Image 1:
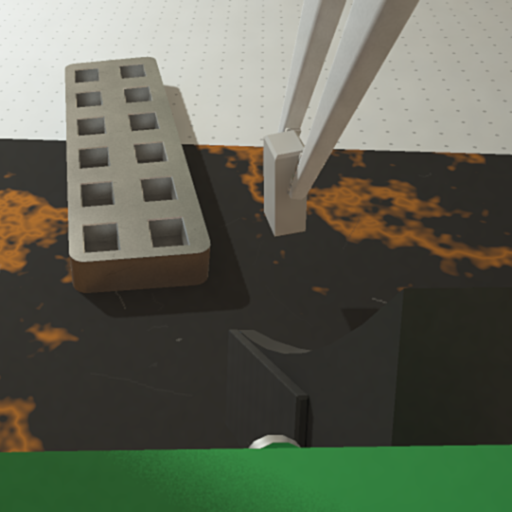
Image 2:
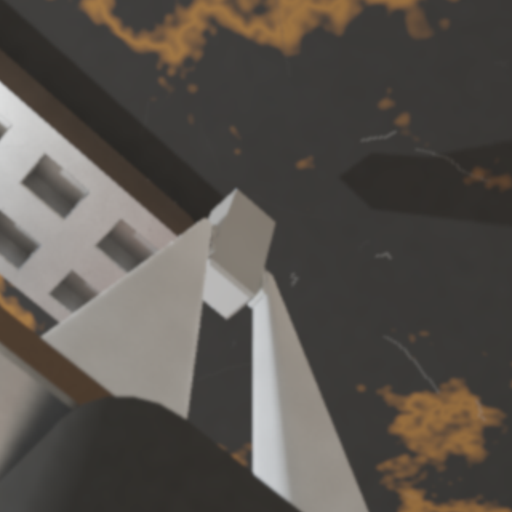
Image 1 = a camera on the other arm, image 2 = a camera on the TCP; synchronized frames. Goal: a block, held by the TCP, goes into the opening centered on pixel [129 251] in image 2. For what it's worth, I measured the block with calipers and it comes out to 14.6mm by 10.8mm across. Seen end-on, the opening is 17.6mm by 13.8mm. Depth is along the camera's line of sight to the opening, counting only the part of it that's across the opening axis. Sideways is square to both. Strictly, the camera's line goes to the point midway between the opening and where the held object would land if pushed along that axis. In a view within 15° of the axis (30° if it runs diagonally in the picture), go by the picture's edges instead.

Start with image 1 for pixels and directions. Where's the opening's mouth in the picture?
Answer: (167, 231)
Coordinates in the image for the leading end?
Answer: (284, 223)
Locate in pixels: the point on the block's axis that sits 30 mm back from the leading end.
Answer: (285, 155)
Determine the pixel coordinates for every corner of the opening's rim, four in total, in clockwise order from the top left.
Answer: (148, 219), (181, 217), (188, 244), (153, 246)
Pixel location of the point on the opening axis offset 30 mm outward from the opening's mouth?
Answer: (168, 168)
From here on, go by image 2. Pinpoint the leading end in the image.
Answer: (244, 215)
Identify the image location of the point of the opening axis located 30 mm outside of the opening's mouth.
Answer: (99, 302)
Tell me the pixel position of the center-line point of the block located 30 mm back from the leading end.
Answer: (222, 278)
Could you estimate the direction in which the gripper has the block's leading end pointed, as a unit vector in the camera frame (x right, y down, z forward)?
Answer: [0.22, -0.48, 0.85]
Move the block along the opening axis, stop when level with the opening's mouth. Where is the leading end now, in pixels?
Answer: (248, 199)
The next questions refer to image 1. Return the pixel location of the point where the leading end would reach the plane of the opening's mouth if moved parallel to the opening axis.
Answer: (280, 246)
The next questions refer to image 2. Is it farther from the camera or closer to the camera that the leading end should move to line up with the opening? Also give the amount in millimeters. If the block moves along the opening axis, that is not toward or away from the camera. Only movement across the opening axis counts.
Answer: Farther, 33.3 mm
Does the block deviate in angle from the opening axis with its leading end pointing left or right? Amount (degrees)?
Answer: Right, 1 degree
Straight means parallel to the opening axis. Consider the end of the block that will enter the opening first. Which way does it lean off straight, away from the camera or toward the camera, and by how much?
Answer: Toward the camera, 7°
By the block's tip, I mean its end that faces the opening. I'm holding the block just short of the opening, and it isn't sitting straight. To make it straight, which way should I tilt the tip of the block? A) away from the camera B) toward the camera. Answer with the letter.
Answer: A
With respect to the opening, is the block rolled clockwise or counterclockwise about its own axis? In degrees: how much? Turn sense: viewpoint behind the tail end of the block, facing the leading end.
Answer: Counterclockwise, 1 degree
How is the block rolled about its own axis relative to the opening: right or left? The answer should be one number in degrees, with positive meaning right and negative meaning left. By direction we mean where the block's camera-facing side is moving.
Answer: -1
